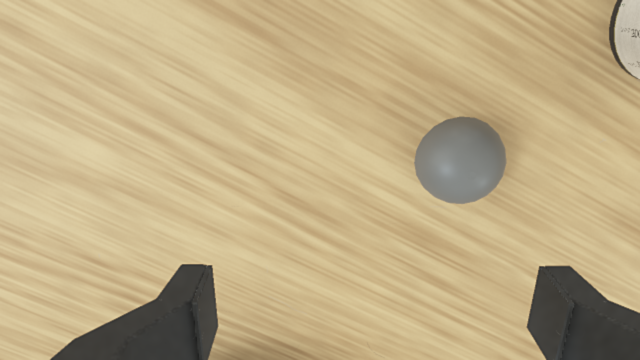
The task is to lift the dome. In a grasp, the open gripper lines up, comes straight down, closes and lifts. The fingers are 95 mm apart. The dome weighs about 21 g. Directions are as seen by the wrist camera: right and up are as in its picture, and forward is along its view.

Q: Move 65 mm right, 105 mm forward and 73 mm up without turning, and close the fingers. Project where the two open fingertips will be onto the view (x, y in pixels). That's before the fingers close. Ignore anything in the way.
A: (384, 107) and (565, 107)

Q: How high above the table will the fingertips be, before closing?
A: 14 mm

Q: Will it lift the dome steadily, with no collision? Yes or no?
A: No

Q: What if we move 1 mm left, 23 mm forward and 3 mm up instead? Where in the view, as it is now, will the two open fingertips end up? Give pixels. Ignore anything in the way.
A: (227, 271) and (499, 272)

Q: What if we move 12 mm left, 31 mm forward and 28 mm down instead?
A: (201, 351) and (460, 352)
